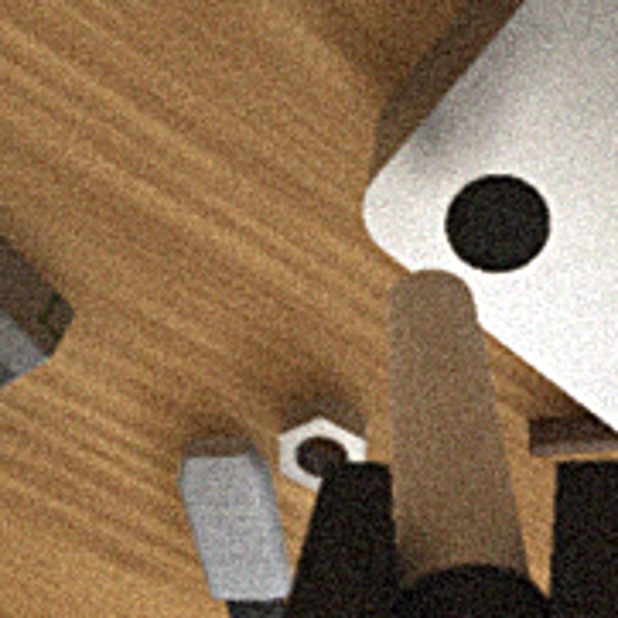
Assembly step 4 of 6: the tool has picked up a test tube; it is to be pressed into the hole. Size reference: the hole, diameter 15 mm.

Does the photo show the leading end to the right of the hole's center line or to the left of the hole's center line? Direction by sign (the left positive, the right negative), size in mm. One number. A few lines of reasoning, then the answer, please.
Leading end at (430, 305), hole at (497, 225)
Gap along the axis ≈ 20.1 mm
Pushed straight in, it lands at (434, 233)
Its miss has a component of 63.7 px to the left
Scale that way ≈ 7.18 px/mm
Offset = 63.7 / 7.18 = 8.9 mm
Answer: 8.9

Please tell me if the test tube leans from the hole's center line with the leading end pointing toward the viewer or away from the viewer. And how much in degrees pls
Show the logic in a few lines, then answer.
If it were straight, the test tube would be seen about 30° from end-on
It's seen about 29° from end-on
Its rear end leans 30 - 29 = 1° toward the viewer, so its leading end points away from the viewer
Answer: 1° away

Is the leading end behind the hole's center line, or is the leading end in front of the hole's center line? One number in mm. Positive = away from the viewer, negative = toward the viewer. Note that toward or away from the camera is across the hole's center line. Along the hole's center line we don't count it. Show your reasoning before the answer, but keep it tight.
Leading end at (430, 305), hole at (497, 225)
Gap along the axis ≈ 20.1 mm
Pushed straight in, it lands at (434, 233)
Its miss has a component of 7.4 px away from the viewer
Scale that way ≈ 6.7 px/mm
Offset = 7.4 / 6.7 = 1.1 mm
Answer: 1.1

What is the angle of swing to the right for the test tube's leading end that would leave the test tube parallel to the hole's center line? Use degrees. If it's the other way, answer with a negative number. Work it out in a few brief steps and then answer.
Leading end at (430, 305)
50 mm back along its center line: (466, 590)
If it were straight, that would be at (415, 595)
The difference has a component of 50.2 px to the right
At about 11.49 px/mm, that's 50.2 / 11.49 = 4.4 mm
Its rear end leans asin(4.4 / 50) = 5° that way, so its leading end points to the left
Answer: 5

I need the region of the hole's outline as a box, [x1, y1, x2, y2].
[444, 173, 551, 274]

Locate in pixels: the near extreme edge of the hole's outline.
(499, 173)

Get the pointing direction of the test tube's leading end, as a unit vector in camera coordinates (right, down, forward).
[-0.10, -0.64, 0.76]

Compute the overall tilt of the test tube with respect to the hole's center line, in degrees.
5
